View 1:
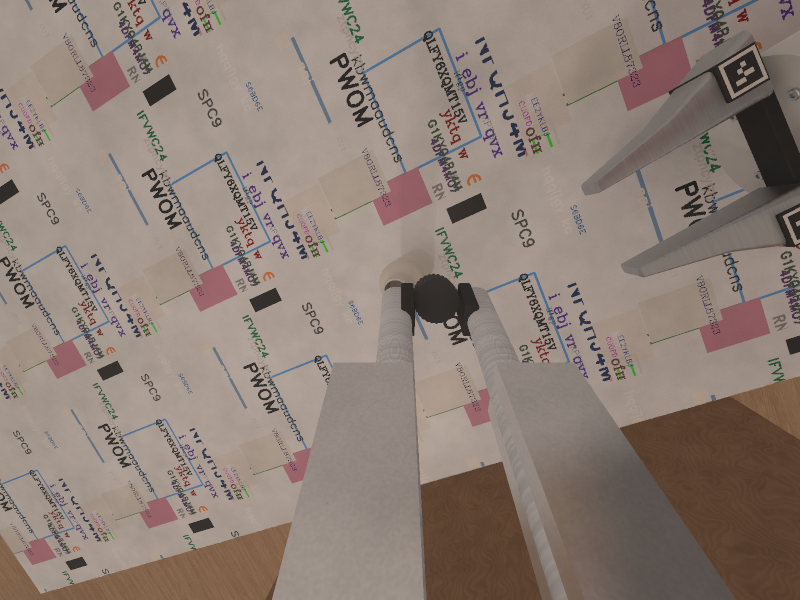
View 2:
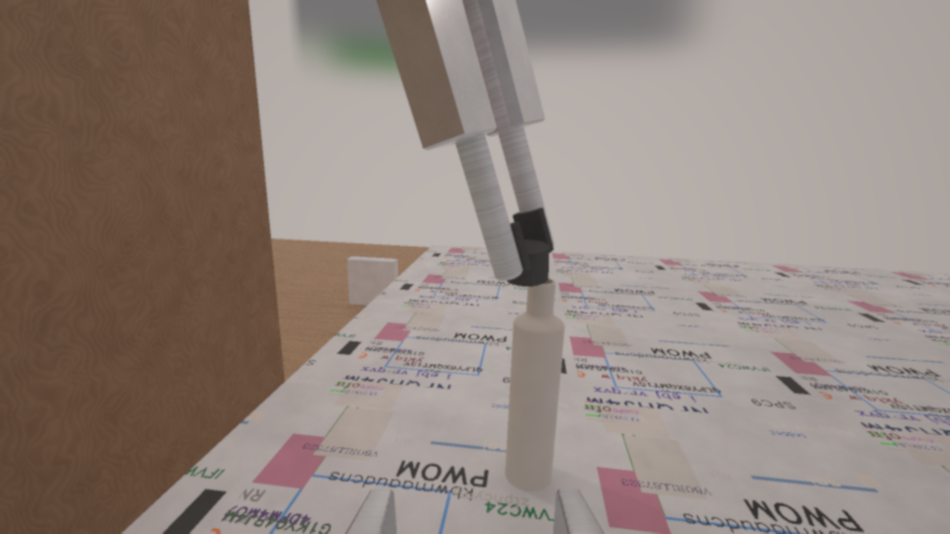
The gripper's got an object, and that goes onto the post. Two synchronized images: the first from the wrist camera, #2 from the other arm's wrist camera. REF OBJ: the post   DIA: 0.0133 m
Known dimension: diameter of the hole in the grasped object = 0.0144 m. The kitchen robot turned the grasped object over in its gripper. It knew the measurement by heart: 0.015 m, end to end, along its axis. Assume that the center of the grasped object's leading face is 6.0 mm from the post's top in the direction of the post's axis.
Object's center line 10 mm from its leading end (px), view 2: (526, 256)
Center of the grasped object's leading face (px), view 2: (526, 277)
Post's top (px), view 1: (395, 291)
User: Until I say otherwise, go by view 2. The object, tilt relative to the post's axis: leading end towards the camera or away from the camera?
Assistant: Away
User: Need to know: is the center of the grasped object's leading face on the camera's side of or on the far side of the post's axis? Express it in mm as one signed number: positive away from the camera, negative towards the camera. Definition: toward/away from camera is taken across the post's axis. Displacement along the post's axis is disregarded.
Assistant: -17
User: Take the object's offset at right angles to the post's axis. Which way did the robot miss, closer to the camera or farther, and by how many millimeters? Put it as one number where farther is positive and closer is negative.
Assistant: -17 mm
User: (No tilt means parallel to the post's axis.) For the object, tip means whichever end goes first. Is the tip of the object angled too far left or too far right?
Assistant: Too far right
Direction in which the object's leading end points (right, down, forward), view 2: [0.04, 0.93, 0.38]
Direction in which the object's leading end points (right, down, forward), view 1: [0.00, -0.21, 0.98]
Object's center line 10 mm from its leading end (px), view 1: (435, 299)
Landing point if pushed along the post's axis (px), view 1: (434, 292)
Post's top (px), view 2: (542, 280)
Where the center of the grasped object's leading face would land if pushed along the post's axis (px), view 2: (525, 290)
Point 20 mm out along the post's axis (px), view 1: (388, 300)
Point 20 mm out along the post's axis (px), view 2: (544, 240)
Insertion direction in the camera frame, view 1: [0.14, -0.21, 0.97]
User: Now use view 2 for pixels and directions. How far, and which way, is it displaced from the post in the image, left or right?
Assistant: 7 mm left
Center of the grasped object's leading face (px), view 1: (433, 294)
